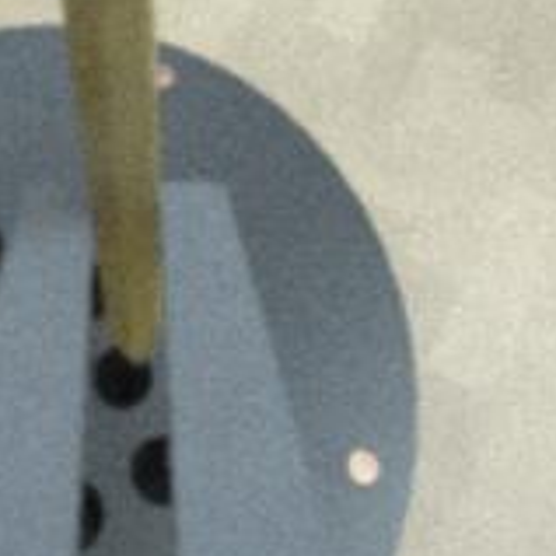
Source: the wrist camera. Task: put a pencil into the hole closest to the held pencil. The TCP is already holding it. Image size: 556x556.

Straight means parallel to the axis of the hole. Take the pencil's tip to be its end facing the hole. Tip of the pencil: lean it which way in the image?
Left

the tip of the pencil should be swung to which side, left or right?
left

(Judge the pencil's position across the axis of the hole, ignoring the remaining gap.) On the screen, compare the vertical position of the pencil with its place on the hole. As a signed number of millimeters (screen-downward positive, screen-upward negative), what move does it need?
+2 mm

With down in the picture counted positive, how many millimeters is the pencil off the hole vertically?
-2 mm

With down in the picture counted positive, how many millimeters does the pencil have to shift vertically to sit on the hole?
2 mm

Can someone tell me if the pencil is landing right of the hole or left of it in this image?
It's landing right of it.
